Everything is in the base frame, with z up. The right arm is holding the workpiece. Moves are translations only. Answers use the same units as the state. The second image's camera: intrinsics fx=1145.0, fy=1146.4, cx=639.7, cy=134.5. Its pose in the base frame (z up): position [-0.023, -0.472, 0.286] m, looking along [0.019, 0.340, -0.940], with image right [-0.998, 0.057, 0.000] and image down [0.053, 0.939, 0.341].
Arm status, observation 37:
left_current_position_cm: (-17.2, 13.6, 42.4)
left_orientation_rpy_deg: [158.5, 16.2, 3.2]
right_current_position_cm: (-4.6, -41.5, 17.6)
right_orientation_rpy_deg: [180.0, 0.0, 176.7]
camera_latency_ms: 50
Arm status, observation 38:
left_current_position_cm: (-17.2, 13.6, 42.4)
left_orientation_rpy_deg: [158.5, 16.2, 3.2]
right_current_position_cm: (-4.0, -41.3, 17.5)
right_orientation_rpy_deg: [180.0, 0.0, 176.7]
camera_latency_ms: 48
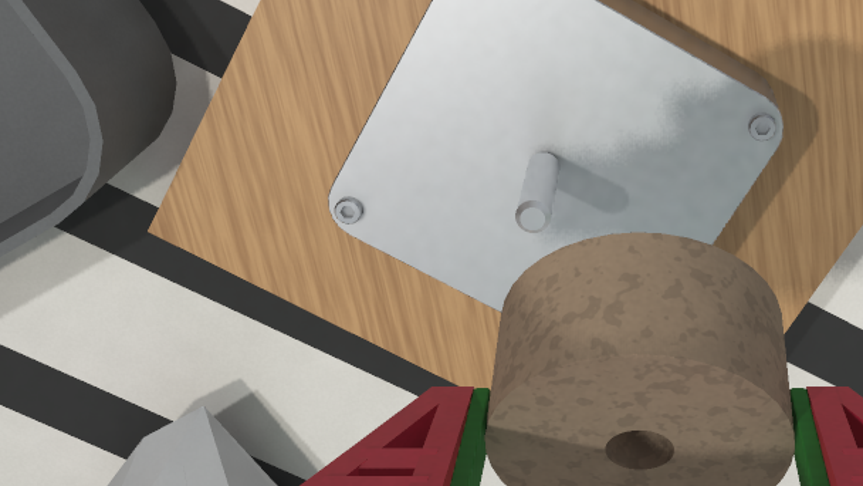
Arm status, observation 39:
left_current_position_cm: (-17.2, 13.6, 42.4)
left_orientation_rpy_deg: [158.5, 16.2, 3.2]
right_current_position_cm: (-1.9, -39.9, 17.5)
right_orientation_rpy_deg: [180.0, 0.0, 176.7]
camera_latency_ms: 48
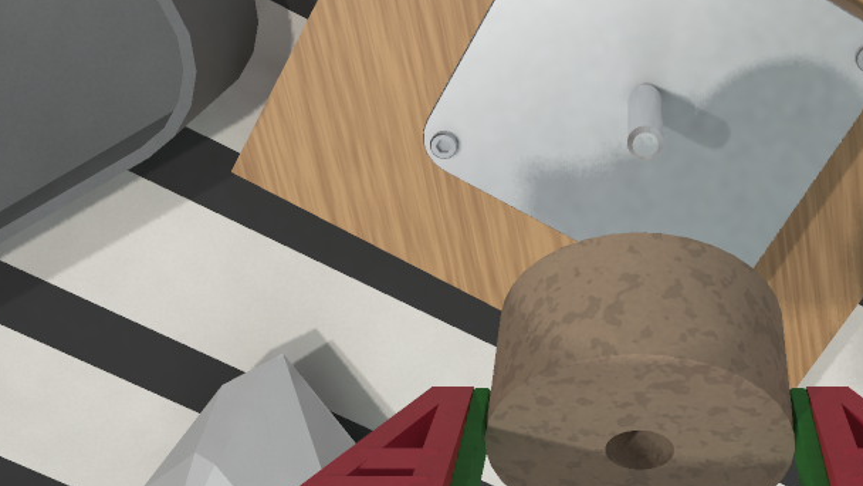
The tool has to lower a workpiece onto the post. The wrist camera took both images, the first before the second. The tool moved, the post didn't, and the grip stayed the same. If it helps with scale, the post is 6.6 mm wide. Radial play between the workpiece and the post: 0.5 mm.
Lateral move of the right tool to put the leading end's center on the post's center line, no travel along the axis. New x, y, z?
(-2.0, -39.6, 17.5)
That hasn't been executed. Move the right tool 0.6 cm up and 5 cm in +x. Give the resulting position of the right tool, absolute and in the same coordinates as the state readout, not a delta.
(3.1, -39.9, 18.1)
